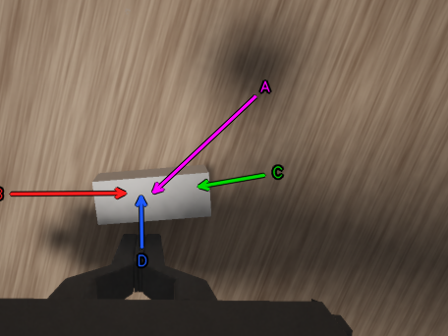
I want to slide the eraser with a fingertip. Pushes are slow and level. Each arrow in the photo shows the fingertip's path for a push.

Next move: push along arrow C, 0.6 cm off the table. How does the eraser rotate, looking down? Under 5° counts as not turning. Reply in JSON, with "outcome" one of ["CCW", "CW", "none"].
{"outcome": "none"}
